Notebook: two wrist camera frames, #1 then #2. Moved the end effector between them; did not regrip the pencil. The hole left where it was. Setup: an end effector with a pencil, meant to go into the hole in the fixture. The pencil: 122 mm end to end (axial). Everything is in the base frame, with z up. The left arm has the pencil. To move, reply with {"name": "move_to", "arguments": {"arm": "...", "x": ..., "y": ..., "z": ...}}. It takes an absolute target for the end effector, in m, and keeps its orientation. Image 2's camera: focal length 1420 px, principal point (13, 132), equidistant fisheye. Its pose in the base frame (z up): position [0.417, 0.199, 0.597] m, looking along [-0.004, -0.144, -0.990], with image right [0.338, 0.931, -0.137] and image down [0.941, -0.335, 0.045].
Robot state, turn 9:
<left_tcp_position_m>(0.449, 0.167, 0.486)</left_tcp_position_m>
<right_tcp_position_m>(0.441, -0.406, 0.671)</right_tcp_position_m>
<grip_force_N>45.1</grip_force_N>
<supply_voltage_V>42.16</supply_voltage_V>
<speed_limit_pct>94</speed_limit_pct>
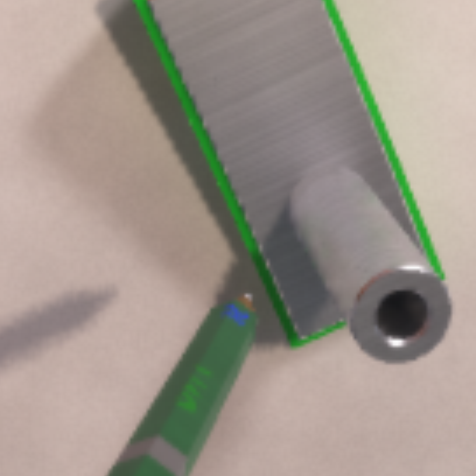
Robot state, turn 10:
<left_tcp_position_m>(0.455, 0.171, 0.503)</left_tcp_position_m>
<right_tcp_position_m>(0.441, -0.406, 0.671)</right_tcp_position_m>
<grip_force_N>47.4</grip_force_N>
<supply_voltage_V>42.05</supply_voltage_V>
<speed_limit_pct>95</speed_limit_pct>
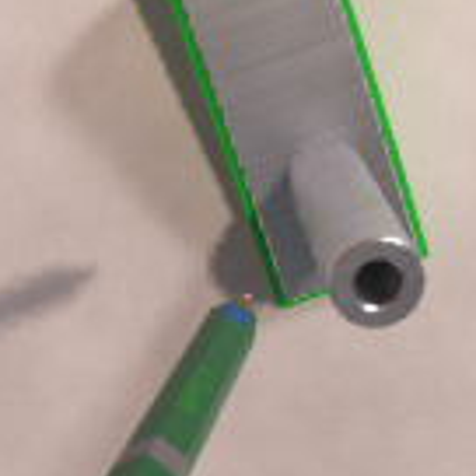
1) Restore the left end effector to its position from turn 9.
{"name": "move_to", "arguments": {"arm": "left", "x": 0.449, "y": 0.167, "z": 0.486}}

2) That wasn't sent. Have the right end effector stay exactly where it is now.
{"name": "move_to", "arguments": {"arm": "right", "x": 0.441, "y": -0.406, "z": 0.671}}
